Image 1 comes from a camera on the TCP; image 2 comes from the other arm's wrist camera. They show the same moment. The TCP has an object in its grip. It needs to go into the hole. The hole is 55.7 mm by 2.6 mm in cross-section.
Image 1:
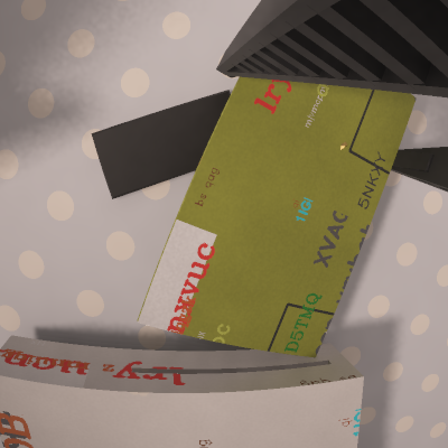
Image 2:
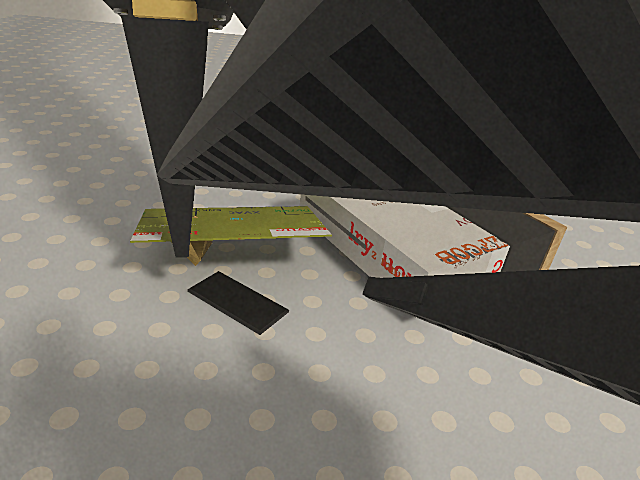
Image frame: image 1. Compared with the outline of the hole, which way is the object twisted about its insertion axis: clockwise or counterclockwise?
It's twisted counterclockwise.
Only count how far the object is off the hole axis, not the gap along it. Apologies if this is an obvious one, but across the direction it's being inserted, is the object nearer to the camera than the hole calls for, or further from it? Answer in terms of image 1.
nearer
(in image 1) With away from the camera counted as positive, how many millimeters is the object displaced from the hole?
-2.6 mm
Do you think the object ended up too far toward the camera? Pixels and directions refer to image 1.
Yes
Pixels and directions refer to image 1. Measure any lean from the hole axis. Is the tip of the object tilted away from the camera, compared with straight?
No
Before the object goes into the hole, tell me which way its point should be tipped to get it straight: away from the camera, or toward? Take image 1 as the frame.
Away
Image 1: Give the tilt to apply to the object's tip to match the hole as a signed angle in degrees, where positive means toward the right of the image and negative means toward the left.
+20°
